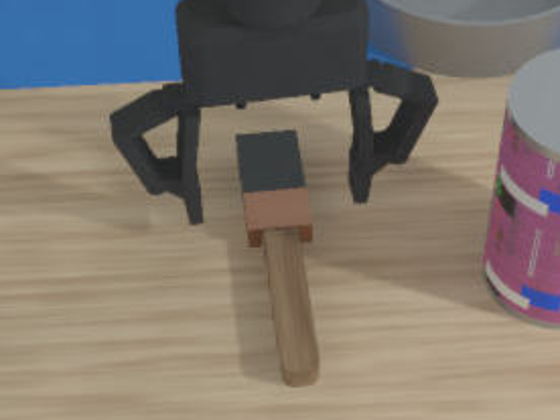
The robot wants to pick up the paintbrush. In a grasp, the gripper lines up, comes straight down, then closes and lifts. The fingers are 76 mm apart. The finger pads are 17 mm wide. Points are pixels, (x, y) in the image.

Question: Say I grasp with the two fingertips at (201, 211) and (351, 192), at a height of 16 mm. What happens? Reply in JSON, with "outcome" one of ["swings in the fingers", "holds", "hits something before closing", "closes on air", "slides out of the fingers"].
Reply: {"outcome": "closes on air"}
